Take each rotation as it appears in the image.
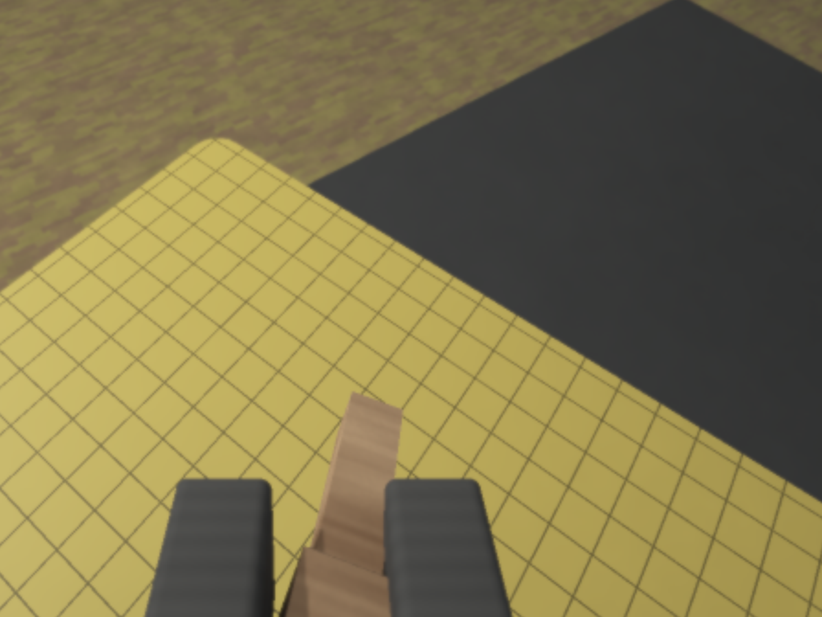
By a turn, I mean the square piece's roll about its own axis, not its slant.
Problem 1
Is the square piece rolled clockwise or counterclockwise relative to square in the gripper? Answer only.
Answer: clockwise

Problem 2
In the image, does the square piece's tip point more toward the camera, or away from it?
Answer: away

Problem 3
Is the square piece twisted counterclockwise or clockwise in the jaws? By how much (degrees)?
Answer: 16° clockwise
